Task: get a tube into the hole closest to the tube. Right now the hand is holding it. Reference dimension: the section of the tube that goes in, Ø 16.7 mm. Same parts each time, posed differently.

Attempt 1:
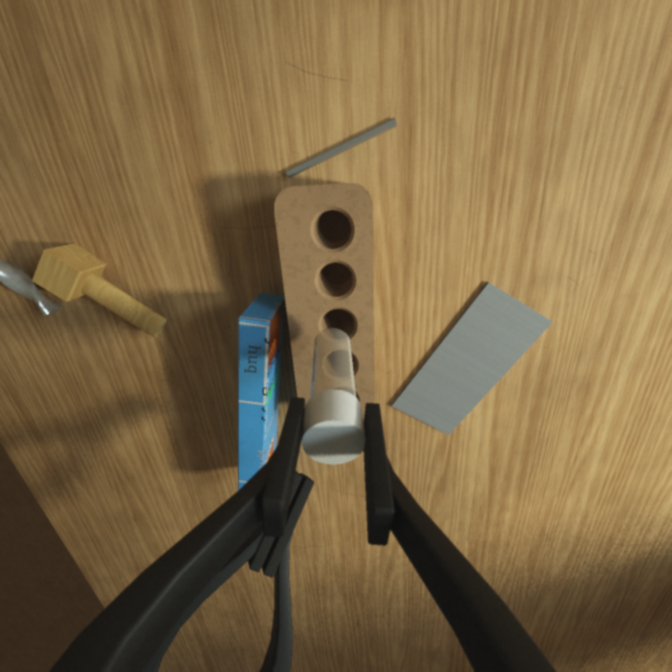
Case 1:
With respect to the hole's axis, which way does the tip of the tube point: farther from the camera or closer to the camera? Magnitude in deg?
6.9° closer
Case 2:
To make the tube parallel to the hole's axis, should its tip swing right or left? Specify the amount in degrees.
4.2° right
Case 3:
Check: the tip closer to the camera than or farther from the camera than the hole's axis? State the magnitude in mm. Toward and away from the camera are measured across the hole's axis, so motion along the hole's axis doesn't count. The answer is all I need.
1 mm farther
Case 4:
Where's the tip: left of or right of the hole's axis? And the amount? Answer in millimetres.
2 mm left

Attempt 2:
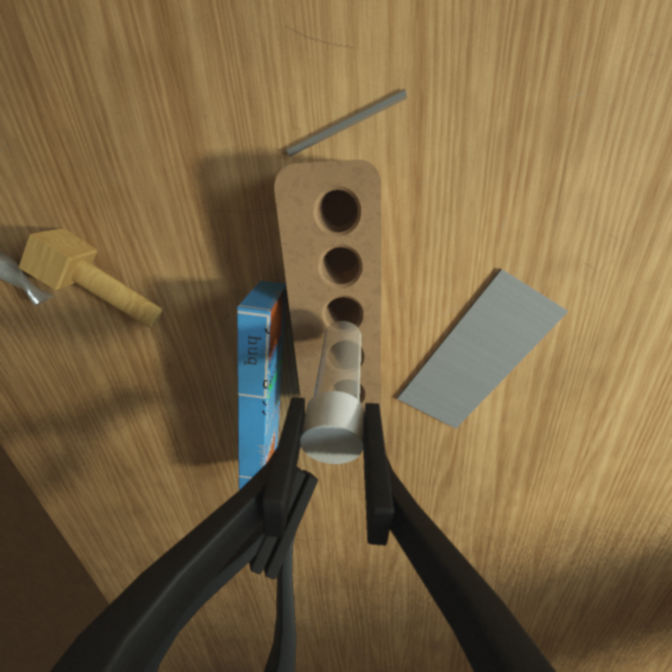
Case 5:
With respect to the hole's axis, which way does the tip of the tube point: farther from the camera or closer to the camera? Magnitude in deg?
11.1° closer
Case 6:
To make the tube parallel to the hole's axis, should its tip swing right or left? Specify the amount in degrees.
1.6° left
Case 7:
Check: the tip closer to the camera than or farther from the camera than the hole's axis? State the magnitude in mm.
5 mm farther
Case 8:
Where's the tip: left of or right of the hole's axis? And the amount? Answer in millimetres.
1 mm right

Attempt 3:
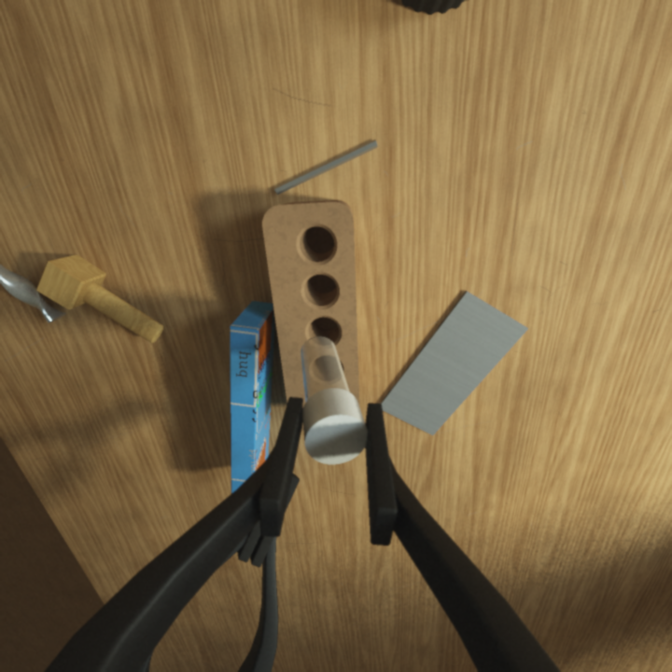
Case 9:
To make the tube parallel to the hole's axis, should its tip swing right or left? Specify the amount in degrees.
11.1° right
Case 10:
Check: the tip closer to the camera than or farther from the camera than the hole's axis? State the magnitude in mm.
2 mm closer
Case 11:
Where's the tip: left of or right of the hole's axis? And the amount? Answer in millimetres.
1 mm left
